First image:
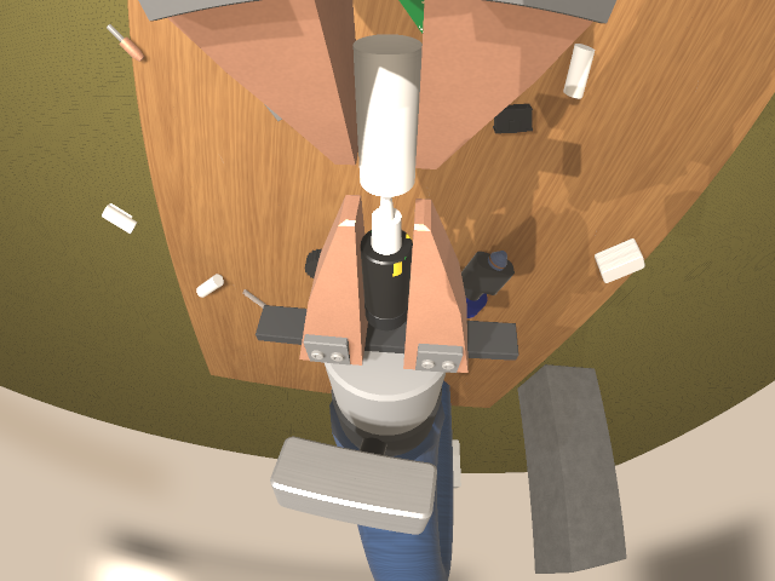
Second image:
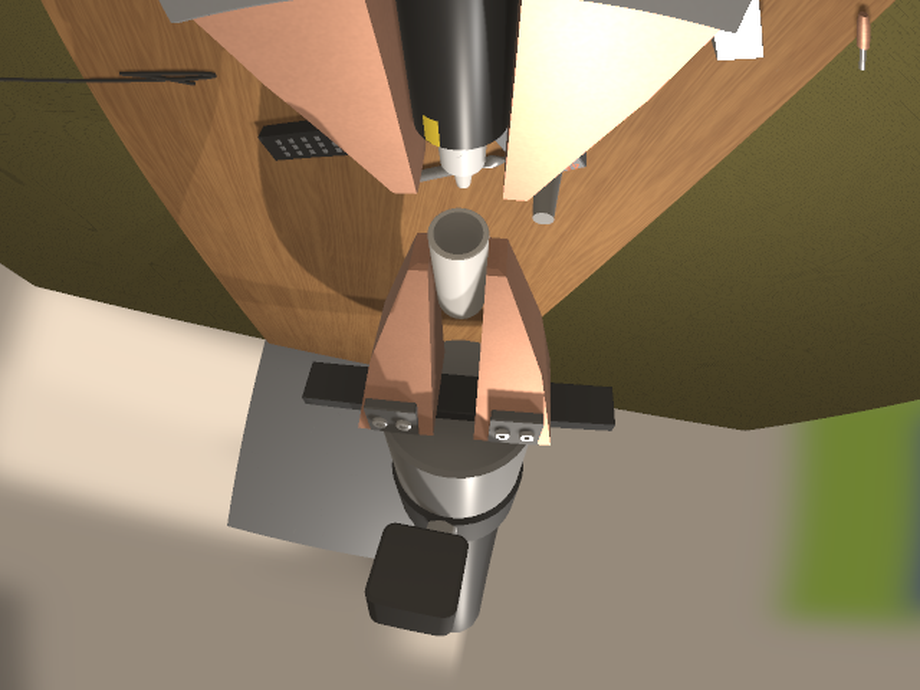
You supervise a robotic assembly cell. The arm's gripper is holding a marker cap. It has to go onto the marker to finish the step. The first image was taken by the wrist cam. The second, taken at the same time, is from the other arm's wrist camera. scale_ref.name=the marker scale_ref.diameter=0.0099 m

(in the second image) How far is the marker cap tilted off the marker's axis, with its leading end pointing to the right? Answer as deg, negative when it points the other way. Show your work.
Leading end at (458, 232)
30 mm back along its center line: (461, 287)
If it were straight, that would be at (461, 287)
The difference has a component of 0.1 px to the left
At about 3.52 px/mm, that's 0.1 / 3.52 = 0.0 mm
Its tail end leans asin(0.0 / 30) = 0° that way
Answer: 0
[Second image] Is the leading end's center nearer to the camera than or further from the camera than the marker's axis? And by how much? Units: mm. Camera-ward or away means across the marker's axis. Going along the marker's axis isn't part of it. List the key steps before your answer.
The second image: leading end at (458, 232), marker at (463, 183)
The first image: leading end at (387, 180), marker at (386, 196)
Let g be the gap along the axis, d the offset away from the second image's camera, and s the offset to the right in the second image
s ≈ -1.6 mm
In the second image it looks 11.3 mm out along the axis: 0.6 g - 0.8 d - 0.01 s = 11.3
In the first image it looks 4.1 mm out along the axis: 0.76 g + 0.63 d + 0.14 s = 4.1
Solving: g = 10.7 mm, d = -6.1 mm
Answer: nearer, 6.1 mm
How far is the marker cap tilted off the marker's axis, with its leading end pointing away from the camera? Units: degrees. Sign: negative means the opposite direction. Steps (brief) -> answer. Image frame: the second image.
Leading end at (458, 232)
30 mm back along its center line: (461, 287)
If it were straight, that would be at (461, 287)
The difference has a component of 0.0 px further from the camera
At about 3.19 px/mm, that's 0.0 / 3.19 = 0.0 mm
Its tail end leans asin(0.0 / 30) = 0° that way
Answer: 0
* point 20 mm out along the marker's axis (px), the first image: (386, 137)
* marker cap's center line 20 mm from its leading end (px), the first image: (387, 112)
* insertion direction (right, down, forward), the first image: [0.00, 0.59, 0.81]
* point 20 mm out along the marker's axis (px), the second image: (464, 231)
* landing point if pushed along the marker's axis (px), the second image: (456, 206)
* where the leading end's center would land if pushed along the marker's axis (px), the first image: (387, 210)
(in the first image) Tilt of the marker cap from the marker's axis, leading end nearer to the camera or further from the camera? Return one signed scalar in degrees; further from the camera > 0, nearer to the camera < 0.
0
